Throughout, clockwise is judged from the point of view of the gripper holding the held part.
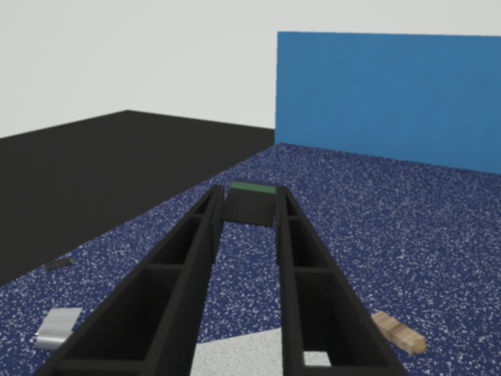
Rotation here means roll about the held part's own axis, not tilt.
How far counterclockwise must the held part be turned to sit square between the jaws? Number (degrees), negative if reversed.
6
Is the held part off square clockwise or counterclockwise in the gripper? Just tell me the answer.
Clockwise
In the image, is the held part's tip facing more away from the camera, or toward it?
Away
